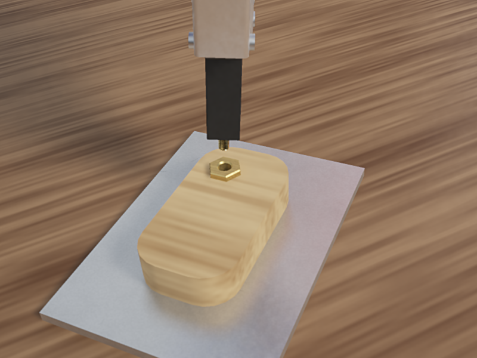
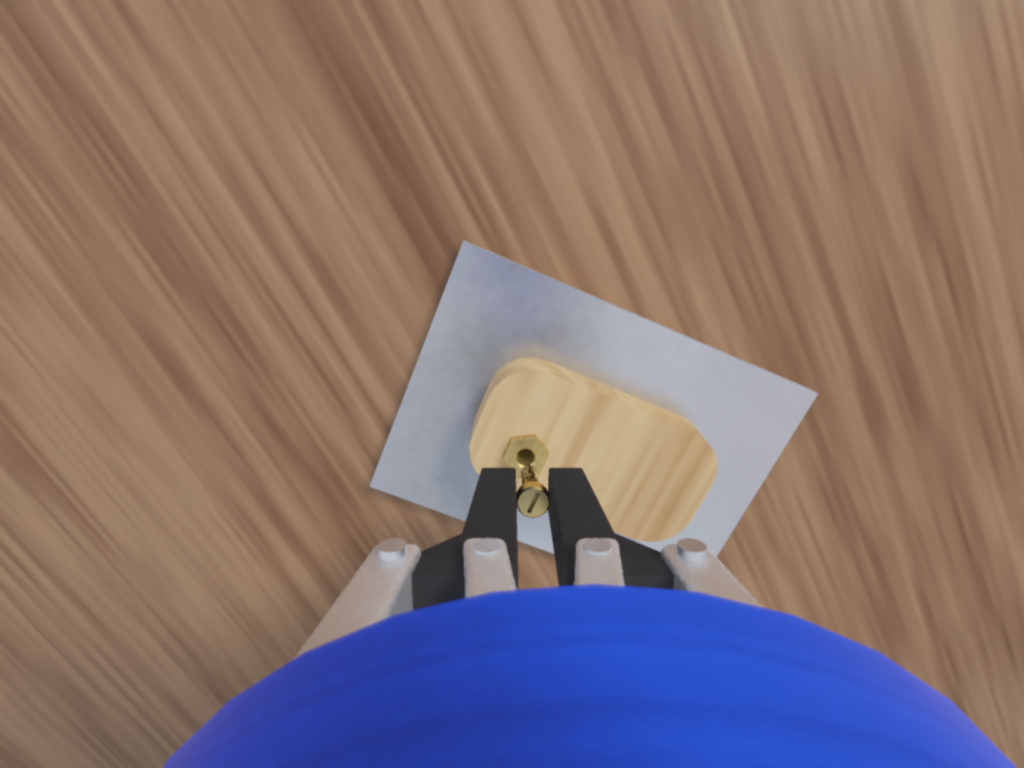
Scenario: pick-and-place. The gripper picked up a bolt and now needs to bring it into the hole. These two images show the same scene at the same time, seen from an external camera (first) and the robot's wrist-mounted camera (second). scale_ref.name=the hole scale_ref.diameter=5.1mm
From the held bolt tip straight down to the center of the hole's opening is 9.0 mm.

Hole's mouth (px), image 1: (224, 166)
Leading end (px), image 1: (223, 147)
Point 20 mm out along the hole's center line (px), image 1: (220, 121)
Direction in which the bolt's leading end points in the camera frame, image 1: [-0.02, 0.76, 0.65]
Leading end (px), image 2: (528, 471)
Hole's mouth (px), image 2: (525, 458)
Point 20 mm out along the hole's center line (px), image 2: (527, 493)
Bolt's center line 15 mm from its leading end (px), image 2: (532, 496)
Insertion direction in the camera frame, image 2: [0.00, -0.32, 0.95]
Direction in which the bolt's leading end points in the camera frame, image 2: [-0.02, -0.24, 0.97]
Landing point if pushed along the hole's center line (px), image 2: (527, 456)
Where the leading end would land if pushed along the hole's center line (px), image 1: (225, 167)
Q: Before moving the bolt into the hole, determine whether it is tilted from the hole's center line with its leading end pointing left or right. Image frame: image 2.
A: Left
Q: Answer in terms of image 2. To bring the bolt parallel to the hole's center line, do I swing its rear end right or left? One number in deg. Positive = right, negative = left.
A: -2
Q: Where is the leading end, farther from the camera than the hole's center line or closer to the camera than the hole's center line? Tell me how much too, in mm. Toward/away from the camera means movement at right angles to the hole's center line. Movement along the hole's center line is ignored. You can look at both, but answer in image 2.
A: Closer, 0.3 mm
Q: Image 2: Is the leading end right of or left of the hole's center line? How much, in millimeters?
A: Right, 0.6 mm
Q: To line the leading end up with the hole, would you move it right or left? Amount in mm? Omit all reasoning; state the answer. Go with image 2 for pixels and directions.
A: Left, 0.6 mm
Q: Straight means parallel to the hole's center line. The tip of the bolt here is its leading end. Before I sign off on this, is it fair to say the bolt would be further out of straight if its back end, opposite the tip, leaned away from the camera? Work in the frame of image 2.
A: No
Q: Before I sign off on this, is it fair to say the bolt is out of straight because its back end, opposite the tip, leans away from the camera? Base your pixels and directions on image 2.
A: No
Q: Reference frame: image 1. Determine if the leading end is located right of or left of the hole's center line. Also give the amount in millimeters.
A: Right, 0.3 mm
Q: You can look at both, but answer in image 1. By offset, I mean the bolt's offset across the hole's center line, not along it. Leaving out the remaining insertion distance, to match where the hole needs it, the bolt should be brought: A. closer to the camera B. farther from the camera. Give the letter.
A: B
